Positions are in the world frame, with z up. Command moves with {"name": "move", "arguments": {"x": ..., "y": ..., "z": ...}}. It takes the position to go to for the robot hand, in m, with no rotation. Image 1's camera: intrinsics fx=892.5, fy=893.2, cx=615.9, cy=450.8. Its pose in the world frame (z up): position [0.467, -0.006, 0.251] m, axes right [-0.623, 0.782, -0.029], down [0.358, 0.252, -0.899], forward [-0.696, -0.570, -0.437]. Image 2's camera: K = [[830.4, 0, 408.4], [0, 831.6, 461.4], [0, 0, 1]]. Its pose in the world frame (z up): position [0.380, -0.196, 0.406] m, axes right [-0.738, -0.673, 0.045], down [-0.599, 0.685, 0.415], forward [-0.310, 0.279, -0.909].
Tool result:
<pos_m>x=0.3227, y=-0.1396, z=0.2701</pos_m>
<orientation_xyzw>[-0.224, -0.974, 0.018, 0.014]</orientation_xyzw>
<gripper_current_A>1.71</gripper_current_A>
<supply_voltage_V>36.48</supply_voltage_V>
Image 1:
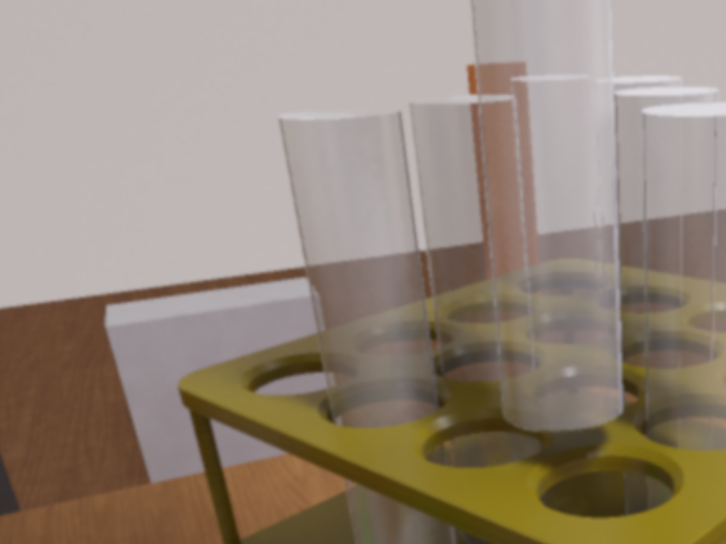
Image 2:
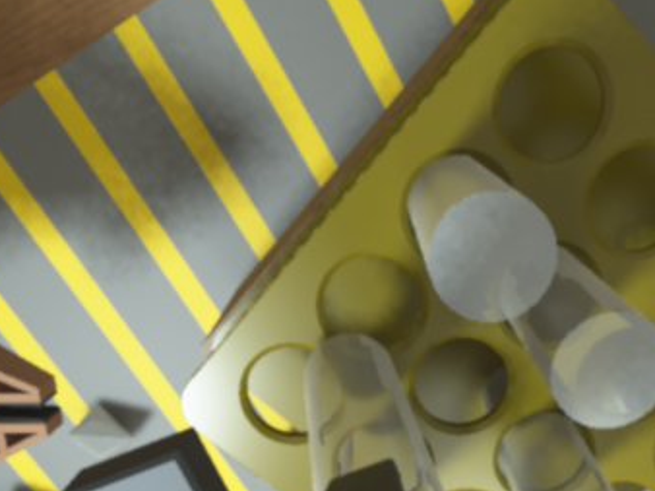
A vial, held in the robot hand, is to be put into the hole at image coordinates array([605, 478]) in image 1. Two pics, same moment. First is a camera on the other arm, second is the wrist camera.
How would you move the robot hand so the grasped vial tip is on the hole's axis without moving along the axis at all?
{"name": "move", "arguments": {"x": 0.3301, "y": -0.1216, "z": 0.2701}}

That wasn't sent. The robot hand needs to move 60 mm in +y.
{"name": "move", "arguments": {"x": 0.3227, "y": -0.0796, "z": 0.2701}}
